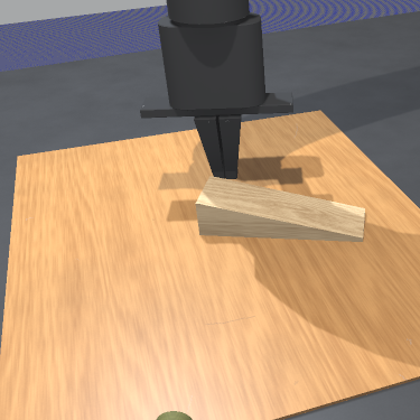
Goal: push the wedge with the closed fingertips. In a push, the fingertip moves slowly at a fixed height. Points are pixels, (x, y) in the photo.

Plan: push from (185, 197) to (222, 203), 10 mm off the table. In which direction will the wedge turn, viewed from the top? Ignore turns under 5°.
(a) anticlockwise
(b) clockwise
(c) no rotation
c
